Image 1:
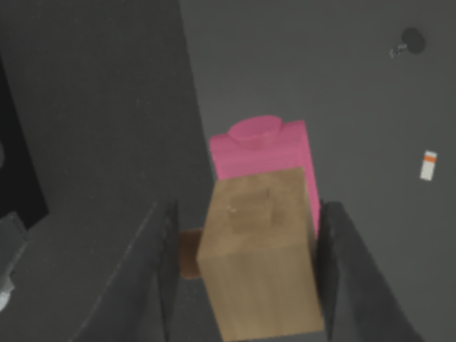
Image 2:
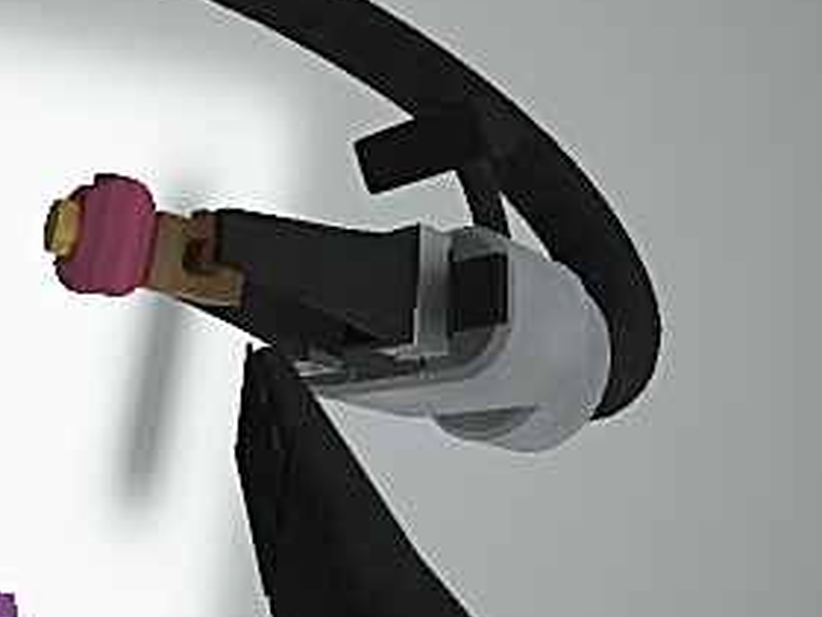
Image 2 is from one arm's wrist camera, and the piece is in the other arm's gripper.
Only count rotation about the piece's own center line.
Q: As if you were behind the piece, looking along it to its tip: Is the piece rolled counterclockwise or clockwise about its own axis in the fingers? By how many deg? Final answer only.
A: counterclockwise, 12 degrees
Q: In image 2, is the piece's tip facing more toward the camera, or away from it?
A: toward
